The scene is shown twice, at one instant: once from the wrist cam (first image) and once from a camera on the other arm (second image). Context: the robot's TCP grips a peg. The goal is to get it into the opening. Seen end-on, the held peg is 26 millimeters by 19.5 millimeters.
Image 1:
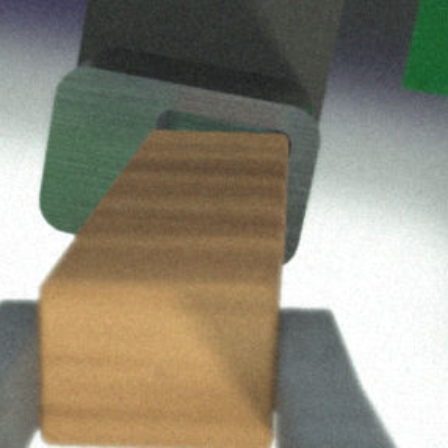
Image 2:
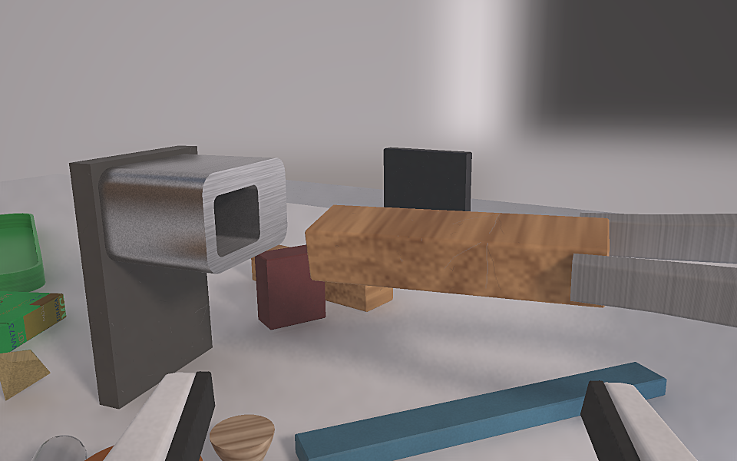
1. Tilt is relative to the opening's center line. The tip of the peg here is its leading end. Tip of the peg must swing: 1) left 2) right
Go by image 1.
1
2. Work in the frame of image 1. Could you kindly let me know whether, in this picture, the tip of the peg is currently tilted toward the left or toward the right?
The tip is tilted toward the right.
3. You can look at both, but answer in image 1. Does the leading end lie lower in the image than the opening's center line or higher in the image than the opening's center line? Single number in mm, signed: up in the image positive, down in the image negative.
5
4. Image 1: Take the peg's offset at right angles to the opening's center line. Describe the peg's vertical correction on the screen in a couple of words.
Move it down
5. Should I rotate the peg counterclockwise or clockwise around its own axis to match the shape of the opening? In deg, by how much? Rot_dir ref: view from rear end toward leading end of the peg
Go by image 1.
10° clockwise
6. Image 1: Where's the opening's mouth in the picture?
(216, 171)
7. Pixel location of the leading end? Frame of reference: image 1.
(217, 182)
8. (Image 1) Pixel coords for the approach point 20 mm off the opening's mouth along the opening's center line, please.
(213, 191)
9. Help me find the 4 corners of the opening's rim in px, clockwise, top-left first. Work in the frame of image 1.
(158, 107), (293, 133), (273, 235), (140, 209)
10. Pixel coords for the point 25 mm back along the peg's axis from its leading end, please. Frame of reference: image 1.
(207, 213)
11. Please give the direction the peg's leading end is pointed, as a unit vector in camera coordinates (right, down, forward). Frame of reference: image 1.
[0.04, -0.20, 0.98]
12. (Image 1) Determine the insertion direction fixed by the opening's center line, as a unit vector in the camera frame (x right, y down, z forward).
[0.01, -0.20, 0.98]
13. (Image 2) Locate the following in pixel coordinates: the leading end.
(322, 241)
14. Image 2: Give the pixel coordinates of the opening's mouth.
(238, 219)
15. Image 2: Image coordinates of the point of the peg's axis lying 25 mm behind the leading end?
(387, 246)
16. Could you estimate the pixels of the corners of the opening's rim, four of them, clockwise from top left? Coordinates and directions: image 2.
(213, 196), (257, 183), (260, 239), (217, 259)
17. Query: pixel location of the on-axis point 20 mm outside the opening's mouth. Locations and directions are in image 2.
(284, 223)
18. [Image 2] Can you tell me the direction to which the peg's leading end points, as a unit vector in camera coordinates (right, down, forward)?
[-0.94, -0.06, 0.34]
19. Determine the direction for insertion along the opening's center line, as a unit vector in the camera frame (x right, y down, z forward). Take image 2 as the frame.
[-0.93, -0.08, 0.36]
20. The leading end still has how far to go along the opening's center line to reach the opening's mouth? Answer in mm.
36 mm
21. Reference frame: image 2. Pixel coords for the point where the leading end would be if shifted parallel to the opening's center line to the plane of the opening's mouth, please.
(238, 233)
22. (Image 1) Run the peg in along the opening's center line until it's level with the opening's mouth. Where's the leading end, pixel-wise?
(223, 148)
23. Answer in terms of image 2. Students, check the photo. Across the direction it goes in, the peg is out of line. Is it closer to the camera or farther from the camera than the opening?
Farther
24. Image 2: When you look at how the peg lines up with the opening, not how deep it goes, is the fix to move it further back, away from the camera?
No
